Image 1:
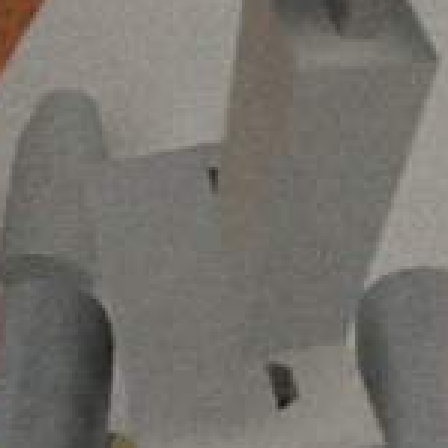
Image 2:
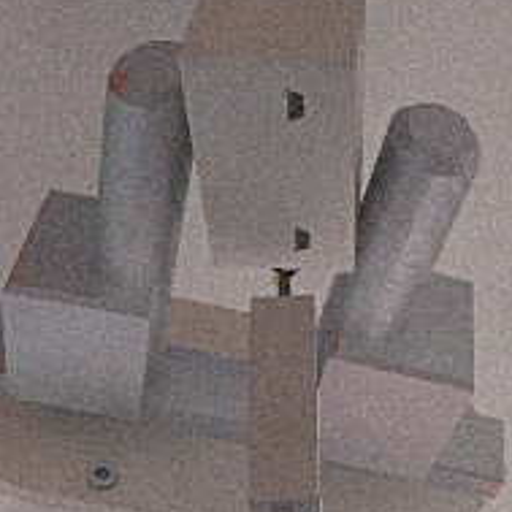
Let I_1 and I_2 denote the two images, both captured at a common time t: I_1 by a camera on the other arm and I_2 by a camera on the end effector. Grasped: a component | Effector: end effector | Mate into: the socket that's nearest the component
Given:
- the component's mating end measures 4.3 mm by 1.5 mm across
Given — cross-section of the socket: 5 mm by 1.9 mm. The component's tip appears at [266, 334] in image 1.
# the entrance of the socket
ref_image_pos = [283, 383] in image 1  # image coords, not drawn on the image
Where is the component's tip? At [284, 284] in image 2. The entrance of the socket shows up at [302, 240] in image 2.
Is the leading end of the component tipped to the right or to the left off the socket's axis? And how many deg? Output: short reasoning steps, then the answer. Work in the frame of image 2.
Leading end at [284, 284]
20 mm back along its center line: [285, 425]
If it were straight, that would be at [264, 420]
The difference has a component of 21.3 px to the right
At about 8.76 px/mm, that's 21.3 / 8.76 = 2.4 mm
Its tail end leans asin(2.4 / 20) = 7° that way, so its leading end points to the left
Final answer: 7 degrees left
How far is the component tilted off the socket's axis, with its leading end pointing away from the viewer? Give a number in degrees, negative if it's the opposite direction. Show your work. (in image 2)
If it were straight, the component would be seen about 51° from end-on
It's seen about 53° from end-on
Its tail end leans 53 - 51 = 2° away from the viewer, so its leading end points toward the viewer
Final answer: -2
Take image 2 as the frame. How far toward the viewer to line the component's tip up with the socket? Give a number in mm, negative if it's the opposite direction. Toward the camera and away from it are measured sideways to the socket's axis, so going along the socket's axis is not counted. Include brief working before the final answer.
Image 2: leading end at [284, 284], socket at [302, 240]
Image 1: leading end at [266, 334], socket at [283, 383]
Let g be the gap along the axis, d the offset away from image 2's camera, and s the offset to the right in image 2
s ≈ -1.4 mm
In image 2 it looks 5.9 mm out along the axis: 0.75 g + 0.66 d = 5.9
In image 1 it looks 3.7 mm out along the axis: 0.53 g - 0.84 d + 0.12 s = 3.7
Solving: g = 7.7 mm, d = 0.2 mm
Final answer: 0.2
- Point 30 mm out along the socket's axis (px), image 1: [289, 111]
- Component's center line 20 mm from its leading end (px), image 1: [307, 150]
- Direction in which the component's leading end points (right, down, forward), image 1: [-0.14, 0.55, 0.82]
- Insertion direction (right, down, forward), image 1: [-0.02, 0.57, 0.82]
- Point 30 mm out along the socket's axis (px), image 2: [274, 439]
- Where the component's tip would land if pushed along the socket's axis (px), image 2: [291, 239]
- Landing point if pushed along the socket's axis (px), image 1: [266, 387]
